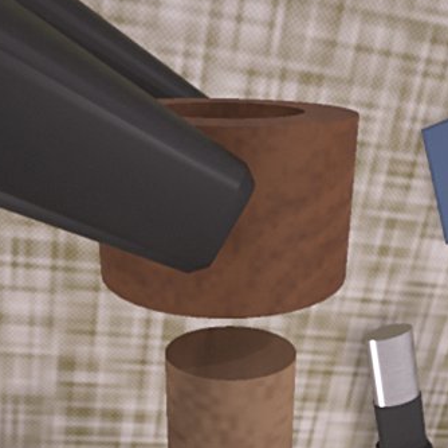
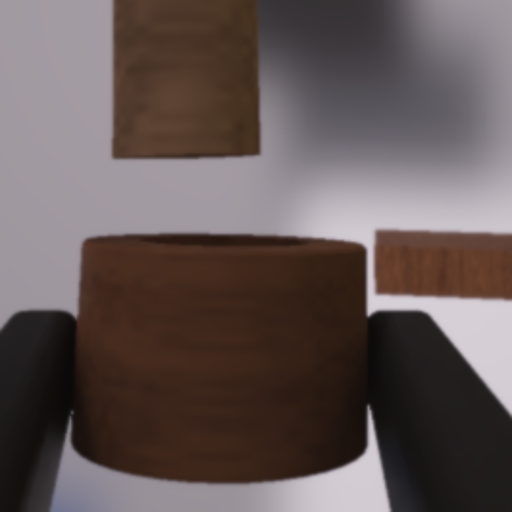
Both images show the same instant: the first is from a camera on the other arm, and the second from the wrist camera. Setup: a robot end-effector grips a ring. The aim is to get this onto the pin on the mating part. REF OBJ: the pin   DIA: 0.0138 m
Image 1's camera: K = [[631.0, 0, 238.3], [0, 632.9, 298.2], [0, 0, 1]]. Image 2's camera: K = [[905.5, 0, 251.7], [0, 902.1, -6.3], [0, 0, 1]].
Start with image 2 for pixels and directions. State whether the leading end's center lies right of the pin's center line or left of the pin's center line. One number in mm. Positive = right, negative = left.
+3.4
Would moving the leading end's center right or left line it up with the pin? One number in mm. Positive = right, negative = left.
-3.4
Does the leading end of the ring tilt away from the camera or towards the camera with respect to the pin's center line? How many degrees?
0°
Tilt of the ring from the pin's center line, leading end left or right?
right
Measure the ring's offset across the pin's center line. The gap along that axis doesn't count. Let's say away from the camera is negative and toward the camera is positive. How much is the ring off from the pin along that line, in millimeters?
+0.9 mm
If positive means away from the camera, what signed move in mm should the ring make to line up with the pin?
+0.9 mm
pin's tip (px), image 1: (230, 350)
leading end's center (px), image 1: (223, 271)
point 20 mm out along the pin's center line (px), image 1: (232, 156)
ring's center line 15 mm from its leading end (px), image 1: (225, 125)
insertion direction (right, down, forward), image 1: [-0.01, 0.94, 0.33]
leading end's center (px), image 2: (225, 240)
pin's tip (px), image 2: (187, 156)
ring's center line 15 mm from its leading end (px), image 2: (220, 418)
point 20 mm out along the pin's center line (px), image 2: (189, 385)
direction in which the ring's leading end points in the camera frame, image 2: [0.02, -0.98, 0.21]
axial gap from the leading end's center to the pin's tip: 7.6 mm
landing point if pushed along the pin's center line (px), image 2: (223, 155)
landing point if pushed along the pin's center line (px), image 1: (223, 337)
